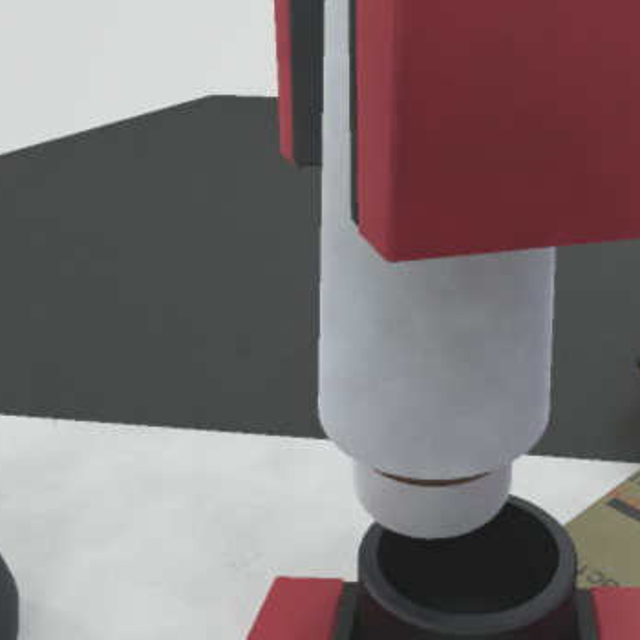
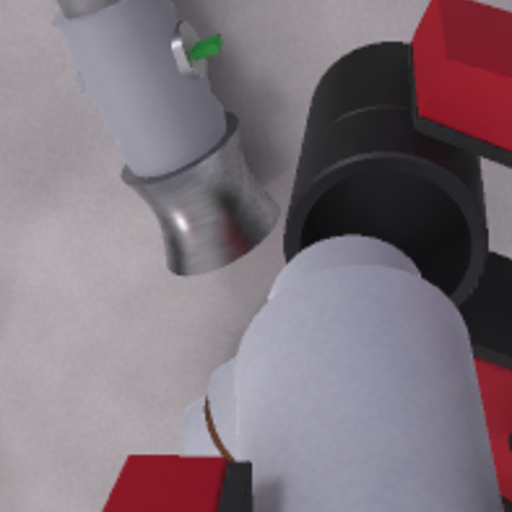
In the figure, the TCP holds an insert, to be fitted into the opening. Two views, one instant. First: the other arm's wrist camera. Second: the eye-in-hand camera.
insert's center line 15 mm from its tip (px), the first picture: [435, 360]
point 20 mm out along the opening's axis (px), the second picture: [379, 367]
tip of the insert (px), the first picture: [432, 481]

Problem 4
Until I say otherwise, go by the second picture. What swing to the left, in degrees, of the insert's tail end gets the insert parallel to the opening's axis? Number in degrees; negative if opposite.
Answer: 8
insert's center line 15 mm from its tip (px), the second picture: [358, 402]
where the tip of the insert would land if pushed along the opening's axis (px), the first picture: [431, 531]
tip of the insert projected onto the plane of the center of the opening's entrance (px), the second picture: [350, 267]

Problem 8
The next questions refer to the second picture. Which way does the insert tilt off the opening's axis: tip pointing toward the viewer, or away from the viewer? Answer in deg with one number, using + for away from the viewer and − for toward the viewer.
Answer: -2

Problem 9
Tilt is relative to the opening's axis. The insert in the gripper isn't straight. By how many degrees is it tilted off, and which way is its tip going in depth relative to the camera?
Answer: 2°, tip toward the camera

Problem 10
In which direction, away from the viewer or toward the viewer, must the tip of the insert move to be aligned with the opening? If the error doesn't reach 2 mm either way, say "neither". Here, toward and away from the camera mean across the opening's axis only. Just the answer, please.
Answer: toward
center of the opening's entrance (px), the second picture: [385, 247]

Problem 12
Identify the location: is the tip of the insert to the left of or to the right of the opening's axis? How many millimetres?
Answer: 4 mm left

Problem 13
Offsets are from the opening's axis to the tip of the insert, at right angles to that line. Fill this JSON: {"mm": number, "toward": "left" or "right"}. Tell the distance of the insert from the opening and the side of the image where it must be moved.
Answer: {"mm": 4, "toward": "right"}
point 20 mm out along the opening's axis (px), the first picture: [472, 371]
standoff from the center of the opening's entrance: 6 mm
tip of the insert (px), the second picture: [347, 300]
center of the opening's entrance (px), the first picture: [467, 548]

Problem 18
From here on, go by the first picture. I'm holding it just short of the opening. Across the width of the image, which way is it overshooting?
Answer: To the left.
